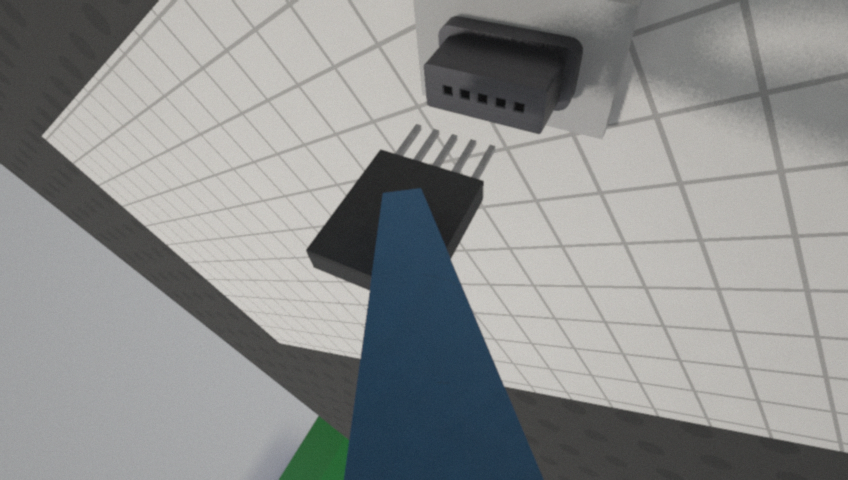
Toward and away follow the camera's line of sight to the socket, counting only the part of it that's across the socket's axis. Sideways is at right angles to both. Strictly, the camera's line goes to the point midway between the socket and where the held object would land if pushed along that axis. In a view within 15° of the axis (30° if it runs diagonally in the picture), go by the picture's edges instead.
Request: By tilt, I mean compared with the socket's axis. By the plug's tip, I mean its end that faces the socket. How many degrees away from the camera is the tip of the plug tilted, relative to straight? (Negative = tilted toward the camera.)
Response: -1.6°
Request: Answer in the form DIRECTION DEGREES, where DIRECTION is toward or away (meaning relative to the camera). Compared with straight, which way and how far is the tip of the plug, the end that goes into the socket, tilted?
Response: toward 1.6
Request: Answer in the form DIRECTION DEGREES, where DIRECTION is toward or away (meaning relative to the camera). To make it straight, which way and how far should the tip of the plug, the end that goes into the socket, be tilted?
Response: away 1.6
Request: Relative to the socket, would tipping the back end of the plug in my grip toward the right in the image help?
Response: No
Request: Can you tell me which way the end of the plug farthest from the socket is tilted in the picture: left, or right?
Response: Right
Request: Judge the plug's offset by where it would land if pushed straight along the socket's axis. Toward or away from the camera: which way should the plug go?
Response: Toward the camera
